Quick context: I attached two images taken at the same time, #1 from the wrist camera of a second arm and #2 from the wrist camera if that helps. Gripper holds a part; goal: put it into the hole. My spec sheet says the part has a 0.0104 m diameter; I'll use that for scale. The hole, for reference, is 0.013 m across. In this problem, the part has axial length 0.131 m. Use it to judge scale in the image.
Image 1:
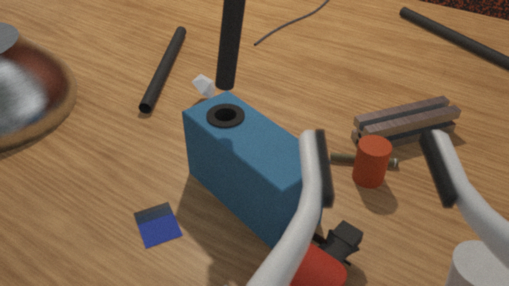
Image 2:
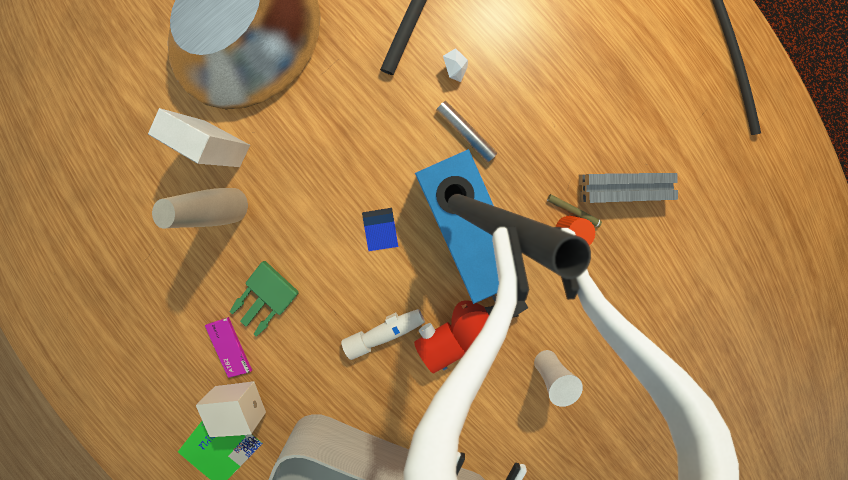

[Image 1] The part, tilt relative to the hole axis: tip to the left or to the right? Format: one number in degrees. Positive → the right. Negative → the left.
-8
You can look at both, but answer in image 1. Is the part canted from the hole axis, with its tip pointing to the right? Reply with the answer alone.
No
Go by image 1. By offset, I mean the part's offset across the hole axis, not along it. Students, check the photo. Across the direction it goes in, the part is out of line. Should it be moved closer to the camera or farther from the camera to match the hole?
Farther
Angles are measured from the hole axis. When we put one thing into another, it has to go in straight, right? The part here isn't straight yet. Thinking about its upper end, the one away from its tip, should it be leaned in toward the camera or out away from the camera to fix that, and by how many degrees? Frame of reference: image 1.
Out away from the camera, 2 degrees.
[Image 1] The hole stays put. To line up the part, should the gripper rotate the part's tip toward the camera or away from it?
Rotate the tip 2° toward the camera.
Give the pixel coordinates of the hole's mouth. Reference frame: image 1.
[225, 114]
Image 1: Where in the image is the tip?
[224, 85]
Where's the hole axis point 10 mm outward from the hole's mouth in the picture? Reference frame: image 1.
[224, 100]
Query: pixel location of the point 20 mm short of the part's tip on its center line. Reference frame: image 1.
[228, 52]
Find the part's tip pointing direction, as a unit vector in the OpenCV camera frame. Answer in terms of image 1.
[-0.14, 0.74, 0.66]
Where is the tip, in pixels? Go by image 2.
[457, 203]
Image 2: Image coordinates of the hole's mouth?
[455, 194]
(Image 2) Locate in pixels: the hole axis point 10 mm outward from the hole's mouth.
[456, 195]
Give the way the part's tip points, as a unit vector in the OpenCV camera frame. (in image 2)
[-0.13, -0.18, 0.98]
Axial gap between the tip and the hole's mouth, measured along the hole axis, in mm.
23 mm
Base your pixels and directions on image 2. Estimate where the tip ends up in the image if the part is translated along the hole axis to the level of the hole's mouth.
[454, 202]
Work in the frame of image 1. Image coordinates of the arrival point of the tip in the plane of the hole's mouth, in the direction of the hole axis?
[226, 119]
